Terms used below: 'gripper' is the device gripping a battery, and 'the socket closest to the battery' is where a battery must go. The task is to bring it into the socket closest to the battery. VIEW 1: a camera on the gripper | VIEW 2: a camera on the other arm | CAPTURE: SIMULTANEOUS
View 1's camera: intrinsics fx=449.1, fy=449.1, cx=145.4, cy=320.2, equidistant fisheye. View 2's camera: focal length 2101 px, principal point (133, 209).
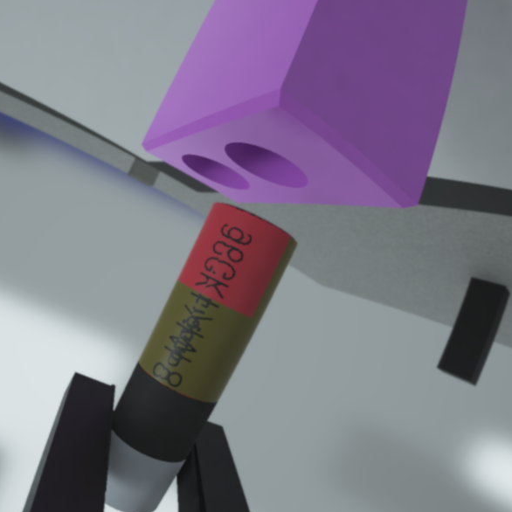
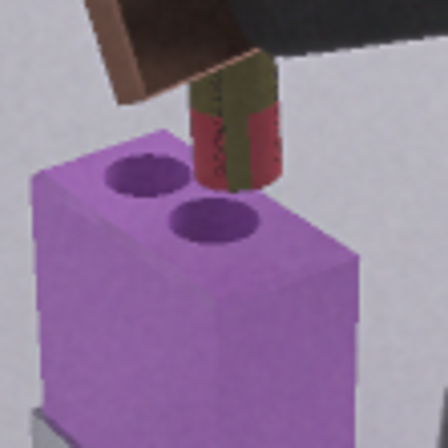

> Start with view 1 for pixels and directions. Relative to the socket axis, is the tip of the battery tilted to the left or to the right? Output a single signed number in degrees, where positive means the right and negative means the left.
1.7

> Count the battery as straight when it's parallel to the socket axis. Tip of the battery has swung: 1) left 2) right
2

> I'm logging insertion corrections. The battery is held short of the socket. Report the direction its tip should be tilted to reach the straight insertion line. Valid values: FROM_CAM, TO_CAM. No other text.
FROM_CAM

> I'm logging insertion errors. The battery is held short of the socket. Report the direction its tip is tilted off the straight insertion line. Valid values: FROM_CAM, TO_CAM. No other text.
TO_CAM

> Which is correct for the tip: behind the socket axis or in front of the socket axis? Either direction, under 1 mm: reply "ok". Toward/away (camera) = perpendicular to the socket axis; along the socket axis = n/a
in front

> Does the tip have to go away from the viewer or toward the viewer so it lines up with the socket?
away

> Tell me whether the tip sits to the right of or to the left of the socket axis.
right

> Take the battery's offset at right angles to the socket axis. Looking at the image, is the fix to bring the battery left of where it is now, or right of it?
The fix is to bring it left.
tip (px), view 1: (256, 221)
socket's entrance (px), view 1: (266, 165)
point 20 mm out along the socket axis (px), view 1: (219, 272)
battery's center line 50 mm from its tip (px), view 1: (120, 489)
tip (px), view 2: (238, 174)
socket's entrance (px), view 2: (213, 220)
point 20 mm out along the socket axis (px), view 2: (212, 111)
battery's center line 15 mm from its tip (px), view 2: (232, 88)
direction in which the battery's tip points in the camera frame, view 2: [0.08, 0.89, 0.44]
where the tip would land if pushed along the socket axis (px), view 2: (238, 233)
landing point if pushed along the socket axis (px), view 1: (282, 161)

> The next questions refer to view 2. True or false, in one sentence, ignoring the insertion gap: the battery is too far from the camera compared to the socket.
False, it is not too far from the camera.

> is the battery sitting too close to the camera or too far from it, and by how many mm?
too close to the camera, 4 mm
